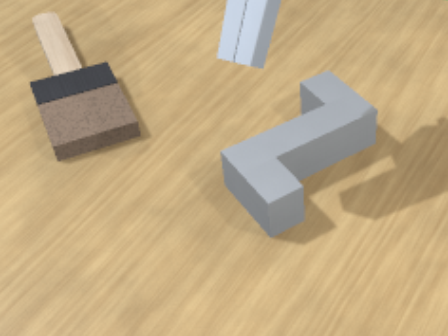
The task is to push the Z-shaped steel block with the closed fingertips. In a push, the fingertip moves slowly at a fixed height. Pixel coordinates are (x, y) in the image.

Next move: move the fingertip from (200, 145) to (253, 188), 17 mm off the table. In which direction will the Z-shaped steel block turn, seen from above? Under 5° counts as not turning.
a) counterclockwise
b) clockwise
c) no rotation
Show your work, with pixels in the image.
In the image, it goes mostly right.
The center of mass is at (302, 147). Projected to the push's height, it's at (302, 142).
The push's line passes below the center of mass.
Pushing right, below the center of mass, turns it counterclockwise.
Answer: a
